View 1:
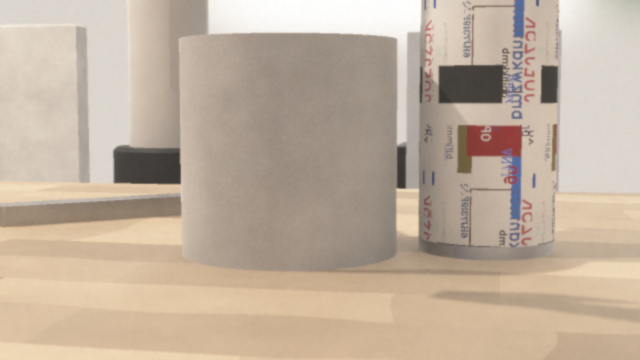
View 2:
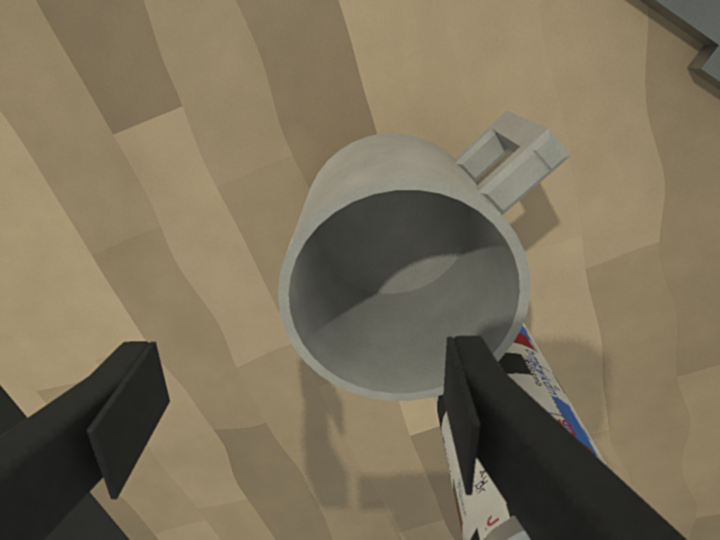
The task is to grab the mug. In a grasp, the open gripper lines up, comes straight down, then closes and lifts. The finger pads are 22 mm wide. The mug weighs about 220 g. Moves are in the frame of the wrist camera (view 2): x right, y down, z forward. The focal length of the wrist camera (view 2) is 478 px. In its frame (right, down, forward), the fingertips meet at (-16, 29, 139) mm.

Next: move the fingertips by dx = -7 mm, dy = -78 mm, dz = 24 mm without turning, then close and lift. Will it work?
No
